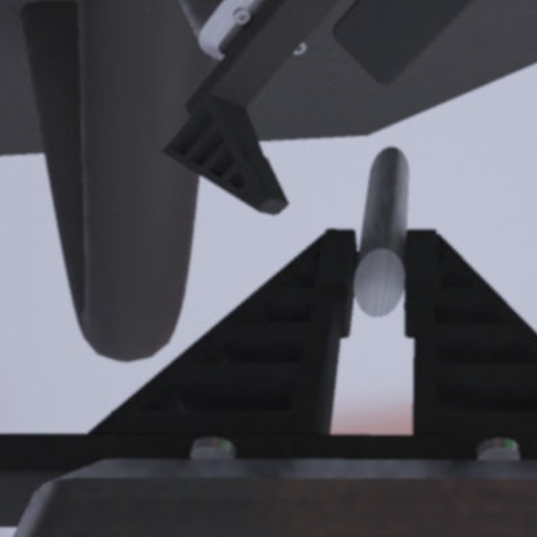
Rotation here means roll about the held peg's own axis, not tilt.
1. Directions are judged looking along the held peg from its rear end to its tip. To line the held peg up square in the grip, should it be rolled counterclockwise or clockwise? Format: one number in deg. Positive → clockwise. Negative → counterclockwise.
-8
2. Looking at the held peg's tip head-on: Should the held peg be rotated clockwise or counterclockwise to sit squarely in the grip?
clockwise
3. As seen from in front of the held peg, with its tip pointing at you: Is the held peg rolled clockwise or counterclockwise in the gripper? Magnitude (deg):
counterclockwise, 8 degrees
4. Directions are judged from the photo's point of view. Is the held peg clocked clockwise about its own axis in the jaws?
yes
